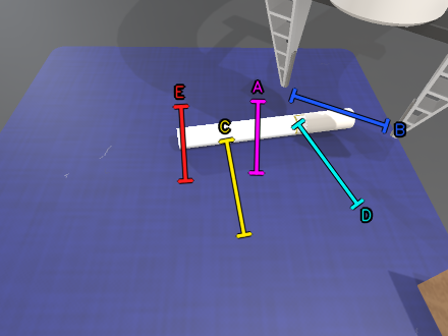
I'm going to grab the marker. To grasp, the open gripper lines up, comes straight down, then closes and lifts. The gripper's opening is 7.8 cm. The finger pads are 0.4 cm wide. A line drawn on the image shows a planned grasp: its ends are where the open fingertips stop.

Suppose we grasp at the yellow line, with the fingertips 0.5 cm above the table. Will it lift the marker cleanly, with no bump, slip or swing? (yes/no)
no
